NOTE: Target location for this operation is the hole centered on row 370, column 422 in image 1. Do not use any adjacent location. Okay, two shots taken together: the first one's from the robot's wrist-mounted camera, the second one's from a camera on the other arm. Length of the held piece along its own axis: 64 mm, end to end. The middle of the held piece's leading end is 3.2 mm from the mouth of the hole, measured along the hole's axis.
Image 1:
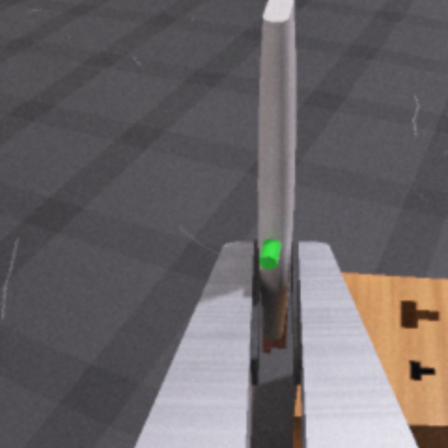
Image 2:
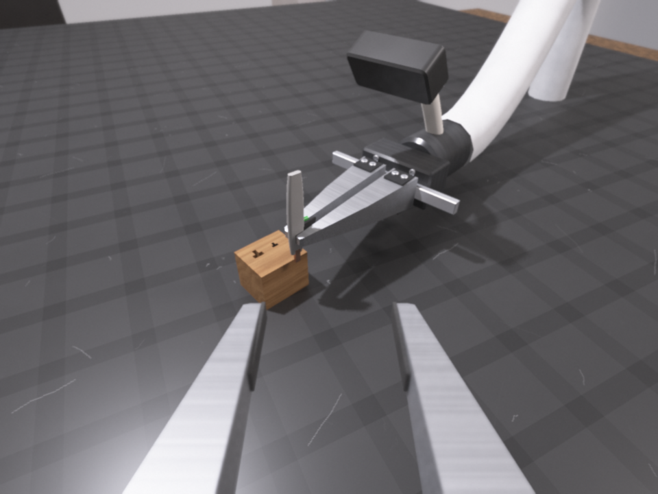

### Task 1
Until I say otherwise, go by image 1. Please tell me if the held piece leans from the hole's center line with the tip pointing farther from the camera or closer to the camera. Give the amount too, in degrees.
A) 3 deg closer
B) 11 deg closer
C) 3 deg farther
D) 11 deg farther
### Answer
C

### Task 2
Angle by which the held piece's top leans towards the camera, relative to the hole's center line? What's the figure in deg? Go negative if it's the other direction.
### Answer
3

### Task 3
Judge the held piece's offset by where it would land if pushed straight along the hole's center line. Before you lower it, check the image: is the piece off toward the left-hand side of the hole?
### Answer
Yes

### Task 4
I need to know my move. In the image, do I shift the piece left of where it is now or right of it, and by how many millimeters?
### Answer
Right of it, 27 mm
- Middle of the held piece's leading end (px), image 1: x=275, y=345
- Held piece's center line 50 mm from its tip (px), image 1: x=277, y=105
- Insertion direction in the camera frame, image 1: [-0.01, 0.86, 0.51]
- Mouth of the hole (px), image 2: x=274, y=244
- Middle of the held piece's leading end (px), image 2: x=296, y=260
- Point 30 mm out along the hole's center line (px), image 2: x=269, y=209
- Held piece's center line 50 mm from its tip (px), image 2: x=294, y=194
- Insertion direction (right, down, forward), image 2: [0.00, 0.77, 0.64]
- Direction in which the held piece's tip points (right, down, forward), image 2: [-0.03, 0.79, 0.61]
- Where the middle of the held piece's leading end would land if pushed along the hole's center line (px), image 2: x=296, y=263
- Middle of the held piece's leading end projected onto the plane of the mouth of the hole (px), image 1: x=275, y=357

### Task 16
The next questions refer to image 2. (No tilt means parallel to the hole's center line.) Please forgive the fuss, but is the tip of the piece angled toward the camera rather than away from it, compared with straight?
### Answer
Yes

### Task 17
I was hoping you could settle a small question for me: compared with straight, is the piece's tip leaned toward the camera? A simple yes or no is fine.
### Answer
Yes
